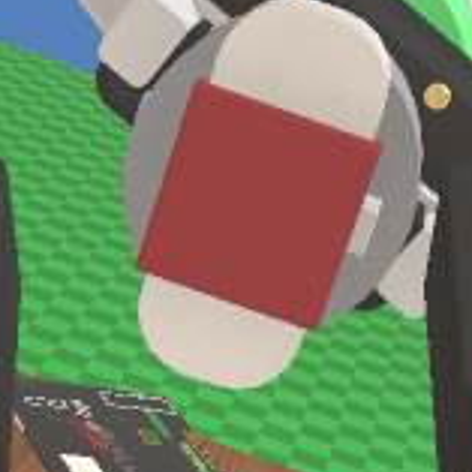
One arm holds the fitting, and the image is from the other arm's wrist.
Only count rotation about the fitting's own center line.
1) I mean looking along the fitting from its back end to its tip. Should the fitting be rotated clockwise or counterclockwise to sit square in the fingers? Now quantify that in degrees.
Counterclockwise, 21 deg

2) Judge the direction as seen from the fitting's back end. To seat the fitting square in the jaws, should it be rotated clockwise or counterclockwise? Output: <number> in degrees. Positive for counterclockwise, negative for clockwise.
21
